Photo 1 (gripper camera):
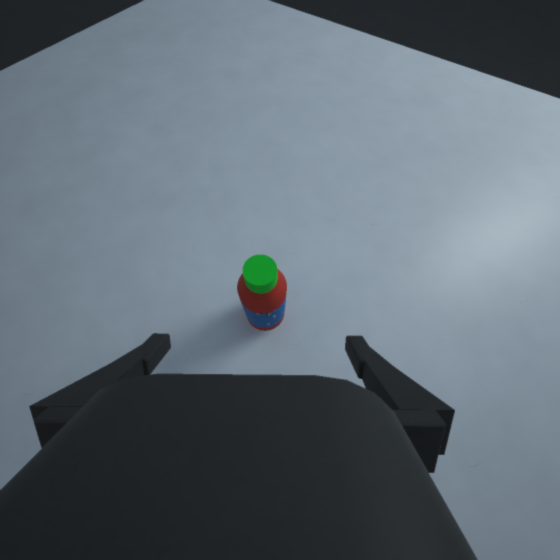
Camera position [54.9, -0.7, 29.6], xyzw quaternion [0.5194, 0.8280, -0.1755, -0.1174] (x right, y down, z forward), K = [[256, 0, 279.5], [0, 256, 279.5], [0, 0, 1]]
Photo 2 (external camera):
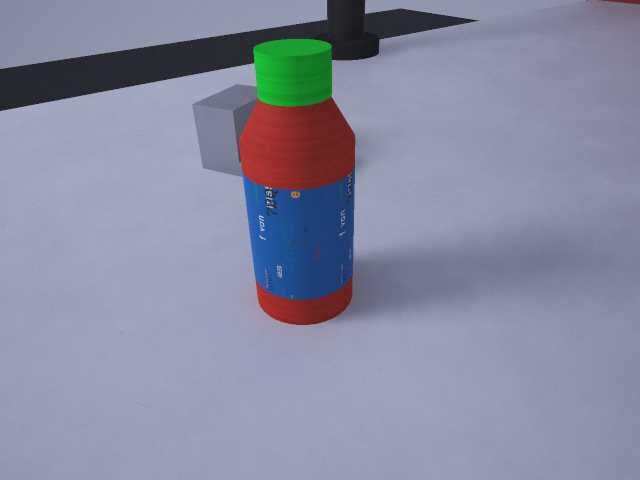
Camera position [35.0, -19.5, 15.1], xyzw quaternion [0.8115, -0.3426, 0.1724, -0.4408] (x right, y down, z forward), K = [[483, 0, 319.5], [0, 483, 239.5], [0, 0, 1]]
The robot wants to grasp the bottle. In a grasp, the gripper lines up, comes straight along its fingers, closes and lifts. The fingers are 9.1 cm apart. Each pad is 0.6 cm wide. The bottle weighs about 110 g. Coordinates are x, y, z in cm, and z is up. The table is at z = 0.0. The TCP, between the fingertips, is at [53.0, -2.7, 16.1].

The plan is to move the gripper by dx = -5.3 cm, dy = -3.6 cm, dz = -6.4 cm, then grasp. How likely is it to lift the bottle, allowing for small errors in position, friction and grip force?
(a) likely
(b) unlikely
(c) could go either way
c
